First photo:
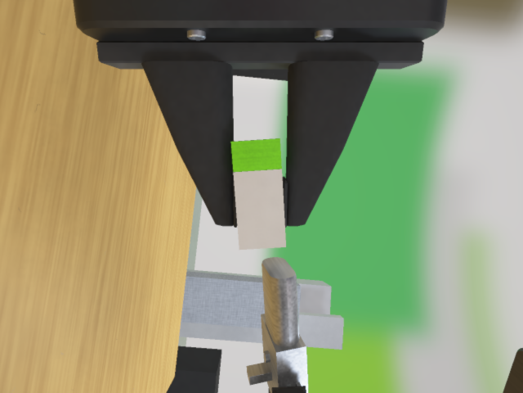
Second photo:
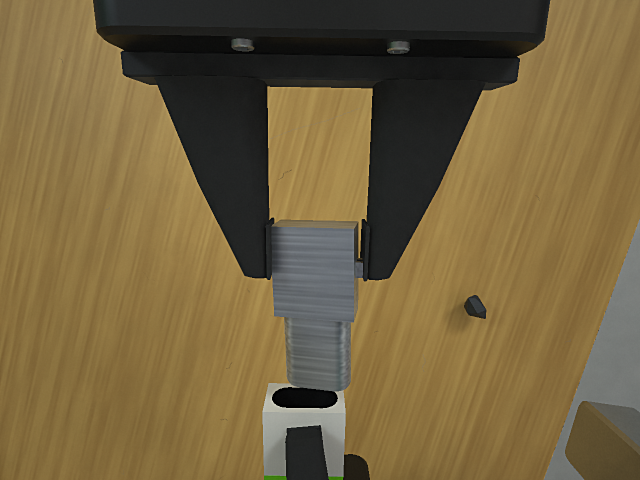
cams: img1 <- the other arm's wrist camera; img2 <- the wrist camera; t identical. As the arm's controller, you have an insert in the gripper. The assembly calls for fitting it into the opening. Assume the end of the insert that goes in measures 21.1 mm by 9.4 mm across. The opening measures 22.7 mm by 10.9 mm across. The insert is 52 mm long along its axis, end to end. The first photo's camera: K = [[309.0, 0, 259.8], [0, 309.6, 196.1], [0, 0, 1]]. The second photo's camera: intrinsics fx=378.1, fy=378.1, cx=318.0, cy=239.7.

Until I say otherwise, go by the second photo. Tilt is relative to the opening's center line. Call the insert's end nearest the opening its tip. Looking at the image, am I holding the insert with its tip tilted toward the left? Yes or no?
No

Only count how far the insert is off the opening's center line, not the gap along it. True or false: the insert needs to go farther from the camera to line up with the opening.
True

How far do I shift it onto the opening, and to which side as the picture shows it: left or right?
4.5 mm to the left

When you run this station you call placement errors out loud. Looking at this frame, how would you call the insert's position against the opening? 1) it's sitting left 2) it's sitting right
2

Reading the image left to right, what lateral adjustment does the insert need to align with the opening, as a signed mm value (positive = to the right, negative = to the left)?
-4.5 mm

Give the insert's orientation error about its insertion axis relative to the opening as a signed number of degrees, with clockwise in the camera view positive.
12.4°

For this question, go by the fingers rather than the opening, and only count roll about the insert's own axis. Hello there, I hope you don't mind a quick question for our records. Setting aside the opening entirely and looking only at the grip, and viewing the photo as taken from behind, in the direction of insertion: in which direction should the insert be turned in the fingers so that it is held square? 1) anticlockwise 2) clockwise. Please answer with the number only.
1
